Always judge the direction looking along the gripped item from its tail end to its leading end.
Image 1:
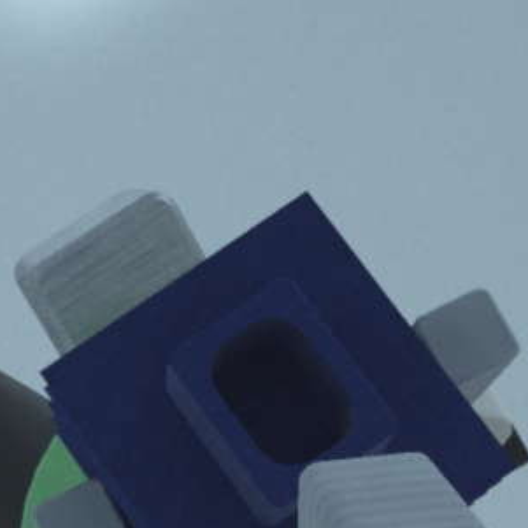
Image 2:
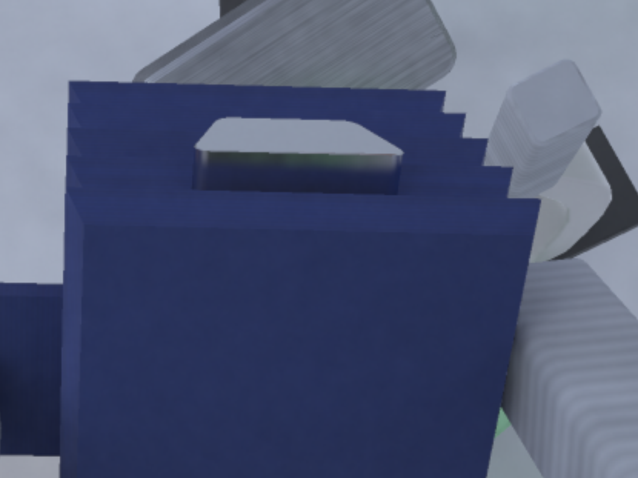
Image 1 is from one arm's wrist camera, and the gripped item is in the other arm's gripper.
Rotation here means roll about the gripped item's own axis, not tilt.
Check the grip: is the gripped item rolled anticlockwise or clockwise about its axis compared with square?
clockwise

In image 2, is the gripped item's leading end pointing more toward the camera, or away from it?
away

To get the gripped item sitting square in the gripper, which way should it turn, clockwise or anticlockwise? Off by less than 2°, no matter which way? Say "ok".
anticlockwise
